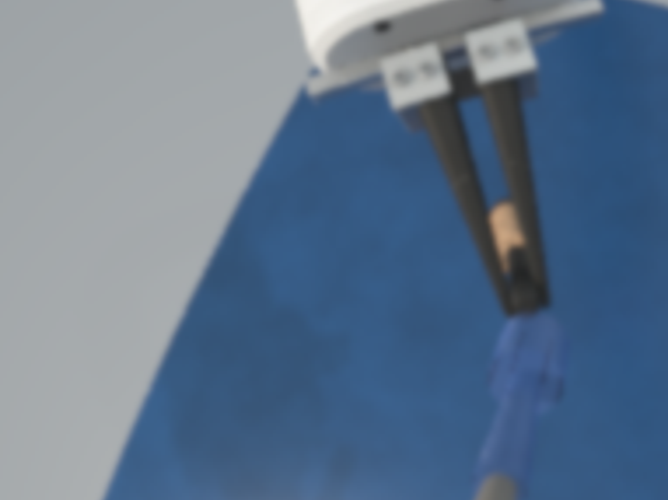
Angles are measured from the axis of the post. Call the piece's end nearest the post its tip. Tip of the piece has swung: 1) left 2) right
2
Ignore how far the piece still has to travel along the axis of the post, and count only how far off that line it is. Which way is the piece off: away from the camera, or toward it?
toward
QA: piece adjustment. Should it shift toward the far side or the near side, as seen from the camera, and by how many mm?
Far side, 2.3 mm
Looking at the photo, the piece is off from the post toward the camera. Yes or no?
Yes
